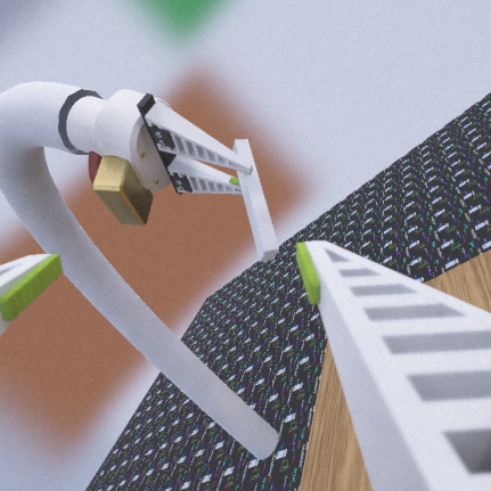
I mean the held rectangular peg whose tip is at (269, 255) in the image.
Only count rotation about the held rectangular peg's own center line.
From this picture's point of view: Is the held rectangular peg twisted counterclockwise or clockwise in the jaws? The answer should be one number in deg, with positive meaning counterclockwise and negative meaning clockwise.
-15
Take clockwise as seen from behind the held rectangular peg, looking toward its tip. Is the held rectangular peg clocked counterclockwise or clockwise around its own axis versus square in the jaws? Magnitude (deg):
15° counterclockwise
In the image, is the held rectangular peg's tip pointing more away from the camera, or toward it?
toward
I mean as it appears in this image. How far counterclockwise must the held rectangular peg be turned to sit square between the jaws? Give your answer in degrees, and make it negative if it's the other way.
15
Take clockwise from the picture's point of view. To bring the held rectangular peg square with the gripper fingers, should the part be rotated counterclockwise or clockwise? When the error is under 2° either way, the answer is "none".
counterclockwise
